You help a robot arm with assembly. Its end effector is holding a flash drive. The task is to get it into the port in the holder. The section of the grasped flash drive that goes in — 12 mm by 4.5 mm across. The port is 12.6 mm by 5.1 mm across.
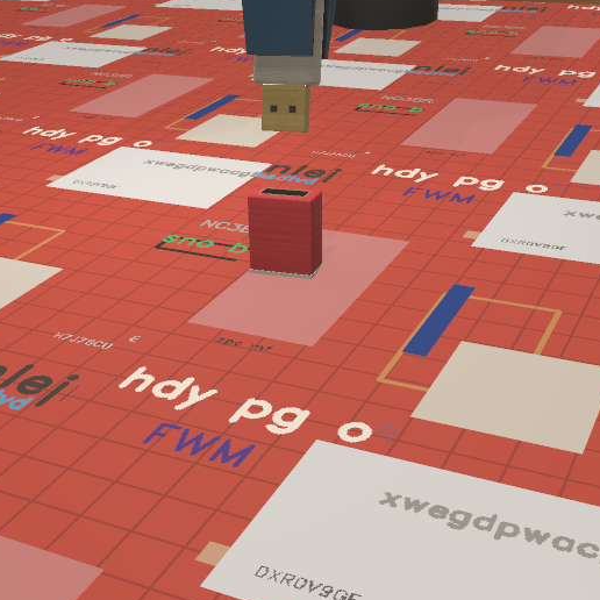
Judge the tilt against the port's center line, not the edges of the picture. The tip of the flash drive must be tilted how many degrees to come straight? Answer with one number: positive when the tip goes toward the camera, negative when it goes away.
-11°
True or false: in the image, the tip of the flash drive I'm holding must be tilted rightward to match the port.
True
